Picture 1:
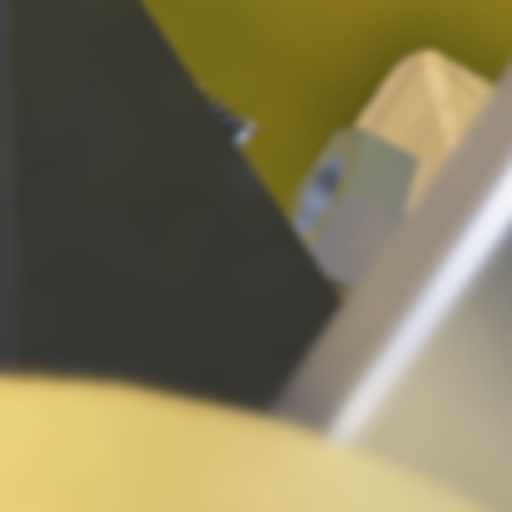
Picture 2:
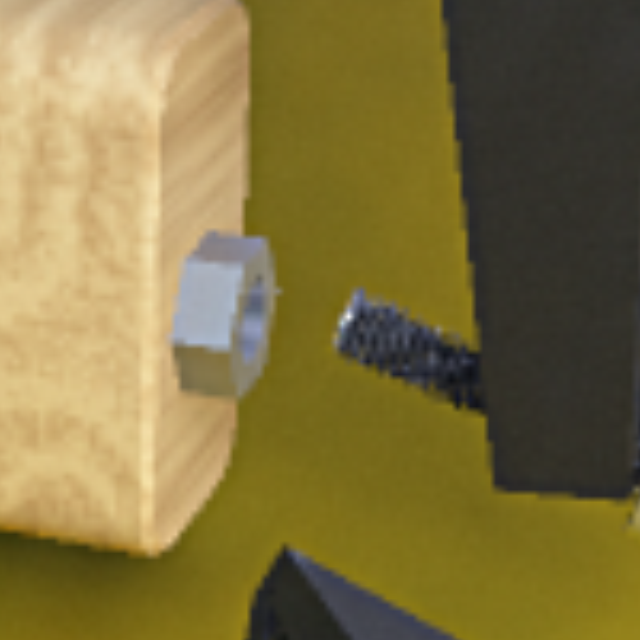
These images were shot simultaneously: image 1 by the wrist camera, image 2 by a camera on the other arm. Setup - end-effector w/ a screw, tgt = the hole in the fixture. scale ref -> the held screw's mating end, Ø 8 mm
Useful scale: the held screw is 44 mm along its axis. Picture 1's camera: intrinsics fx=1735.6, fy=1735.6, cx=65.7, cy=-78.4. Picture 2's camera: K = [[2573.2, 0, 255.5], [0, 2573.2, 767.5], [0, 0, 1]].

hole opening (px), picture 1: (320, 193)
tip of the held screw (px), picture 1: (236, 153)
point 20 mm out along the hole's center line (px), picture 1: (158, 103)
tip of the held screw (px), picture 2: (345, 320)
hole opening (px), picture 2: (253, 320)
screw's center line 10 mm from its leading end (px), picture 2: (429, 360)
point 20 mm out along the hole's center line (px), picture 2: (431, 347)
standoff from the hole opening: 10 mm
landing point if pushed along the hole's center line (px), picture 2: (254, 306)
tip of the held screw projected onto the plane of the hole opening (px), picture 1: (321, 200)
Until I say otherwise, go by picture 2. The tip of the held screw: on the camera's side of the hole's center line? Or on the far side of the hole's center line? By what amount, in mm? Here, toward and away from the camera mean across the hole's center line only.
camera's side, 1 mm
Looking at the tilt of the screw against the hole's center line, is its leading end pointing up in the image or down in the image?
up
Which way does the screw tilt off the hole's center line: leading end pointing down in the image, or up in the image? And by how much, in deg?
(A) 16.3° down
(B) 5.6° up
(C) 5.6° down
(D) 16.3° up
D
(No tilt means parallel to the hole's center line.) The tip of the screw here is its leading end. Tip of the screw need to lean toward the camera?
No
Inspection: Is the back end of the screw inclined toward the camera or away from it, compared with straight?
The back end is inclined 7.9° away from the camera.
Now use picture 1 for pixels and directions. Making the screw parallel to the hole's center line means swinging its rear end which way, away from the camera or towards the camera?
towards
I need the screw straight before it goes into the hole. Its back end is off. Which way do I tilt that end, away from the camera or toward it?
Toward the camera.
